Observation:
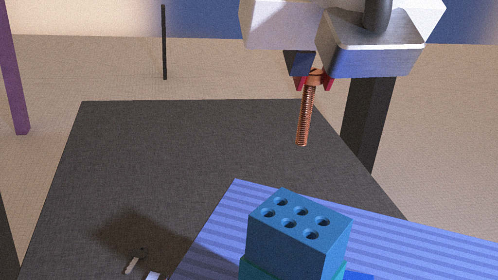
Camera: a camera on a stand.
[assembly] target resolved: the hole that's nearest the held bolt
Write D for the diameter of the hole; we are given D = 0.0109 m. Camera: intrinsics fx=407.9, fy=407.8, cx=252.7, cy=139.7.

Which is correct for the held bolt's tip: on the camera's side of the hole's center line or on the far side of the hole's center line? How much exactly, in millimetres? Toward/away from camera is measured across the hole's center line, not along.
Camera's side, 0.2 mm
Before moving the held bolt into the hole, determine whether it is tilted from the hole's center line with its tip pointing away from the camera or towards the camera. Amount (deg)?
0 deg
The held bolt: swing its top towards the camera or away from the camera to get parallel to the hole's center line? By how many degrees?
0 deg
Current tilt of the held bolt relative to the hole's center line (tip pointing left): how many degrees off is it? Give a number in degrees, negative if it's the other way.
0
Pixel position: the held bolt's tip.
[300, 143]
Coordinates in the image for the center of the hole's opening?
[288, 222]
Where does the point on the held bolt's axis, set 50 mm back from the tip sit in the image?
[309, 88]
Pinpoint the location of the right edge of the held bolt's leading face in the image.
[306, 144]
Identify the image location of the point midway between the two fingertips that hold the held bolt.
[310, 83]
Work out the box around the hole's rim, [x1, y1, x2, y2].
[283, 219, 294, 226]
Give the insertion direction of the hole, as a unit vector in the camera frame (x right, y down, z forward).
[-0.08, 0.87, 0.48]
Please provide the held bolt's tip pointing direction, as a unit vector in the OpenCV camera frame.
[-0.08, 0.87, 0.48]
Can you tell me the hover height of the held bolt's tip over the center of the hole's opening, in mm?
85.9 mm
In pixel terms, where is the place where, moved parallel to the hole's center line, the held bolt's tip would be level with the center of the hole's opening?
[288, 223]
